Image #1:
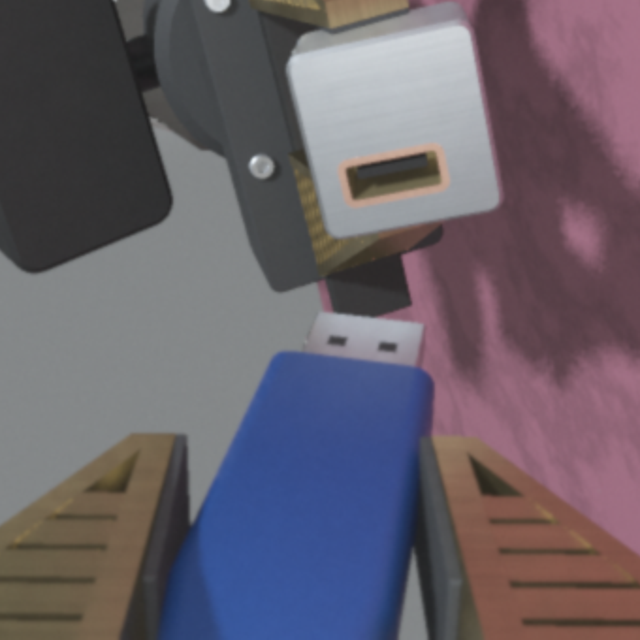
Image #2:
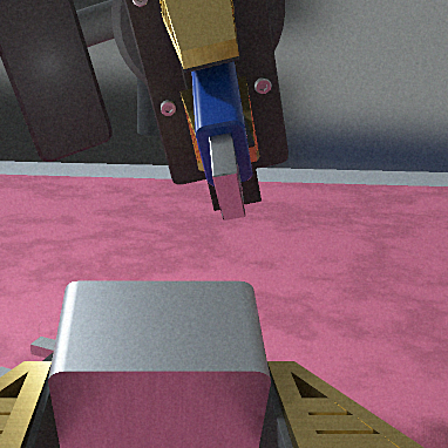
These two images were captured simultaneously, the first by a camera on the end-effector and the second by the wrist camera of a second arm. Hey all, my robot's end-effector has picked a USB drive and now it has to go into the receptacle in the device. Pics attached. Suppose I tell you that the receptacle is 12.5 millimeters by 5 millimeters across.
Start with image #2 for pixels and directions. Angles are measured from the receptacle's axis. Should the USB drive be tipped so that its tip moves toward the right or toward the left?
Its tip should move toward the right.
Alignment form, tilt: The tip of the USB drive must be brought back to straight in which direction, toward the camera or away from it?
The tip must be brought back 8.1° toward the camera.
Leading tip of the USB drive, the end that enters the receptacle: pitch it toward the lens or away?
Toward the lens
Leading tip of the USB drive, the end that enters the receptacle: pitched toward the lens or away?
Away
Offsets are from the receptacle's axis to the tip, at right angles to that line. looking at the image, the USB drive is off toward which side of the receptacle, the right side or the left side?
the right side
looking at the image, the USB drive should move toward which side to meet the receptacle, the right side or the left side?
the left side
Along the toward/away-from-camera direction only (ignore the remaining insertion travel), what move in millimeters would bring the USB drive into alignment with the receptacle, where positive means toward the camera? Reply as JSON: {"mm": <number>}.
{"mm": -3}
